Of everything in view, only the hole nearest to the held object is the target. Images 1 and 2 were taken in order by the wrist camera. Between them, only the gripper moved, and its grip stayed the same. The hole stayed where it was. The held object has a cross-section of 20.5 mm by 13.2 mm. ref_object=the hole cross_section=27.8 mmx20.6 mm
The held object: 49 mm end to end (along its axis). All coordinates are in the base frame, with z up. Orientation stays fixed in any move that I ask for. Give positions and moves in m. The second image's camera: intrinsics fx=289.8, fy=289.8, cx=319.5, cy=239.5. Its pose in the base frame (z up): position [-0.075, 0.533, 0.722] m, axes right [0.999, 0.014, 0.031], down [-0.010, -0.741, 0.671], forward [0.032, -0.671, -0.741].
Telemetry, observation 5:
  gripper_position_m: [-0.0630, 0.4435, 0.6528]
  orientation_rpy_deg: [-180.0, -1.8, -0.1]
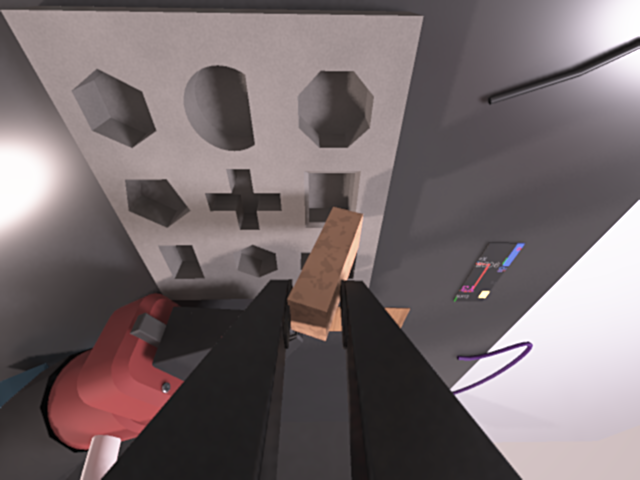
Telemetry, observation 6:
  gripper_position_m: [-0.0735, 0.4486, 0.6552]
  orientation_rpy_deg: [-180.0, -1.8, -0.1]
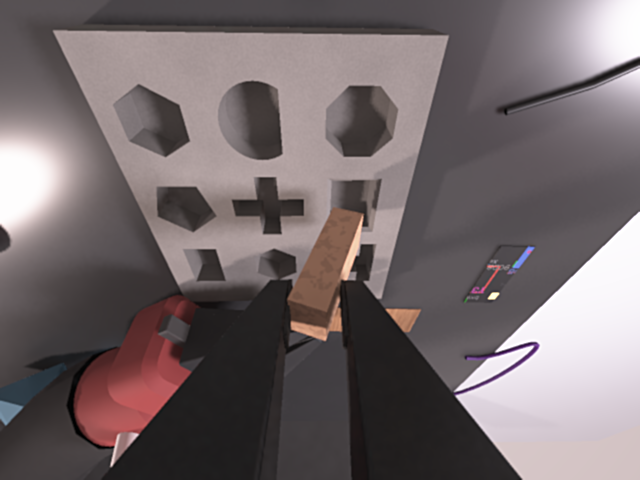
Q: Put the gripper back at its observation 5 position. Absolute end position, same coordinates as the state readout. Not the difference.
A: [-0.0630, 0.4435, 0.6528]

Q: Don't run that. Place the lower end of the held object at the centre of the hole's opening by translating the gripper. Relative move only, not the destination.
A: [0.0041, 0.0003, -0.0149]
